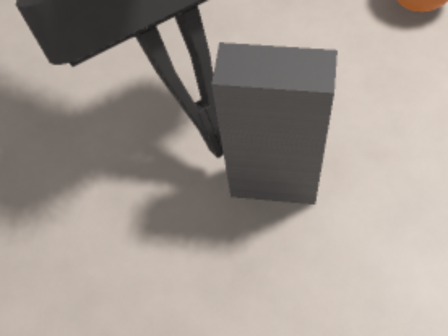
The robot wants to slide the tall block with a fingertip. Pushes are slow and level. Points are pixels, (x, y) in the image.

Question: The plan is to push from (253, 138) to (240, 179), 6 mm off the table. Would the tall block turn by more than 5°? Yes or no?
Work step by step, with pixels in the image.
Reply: In the image, it goes mostly down.
The center of mass is at (274, 136). Projected to the push's height, it's at (274, 180).
The push's line passes left of the center of mass.
Pushing down, left of the center of mass, turns it counterclockwise.
Answer: Yes
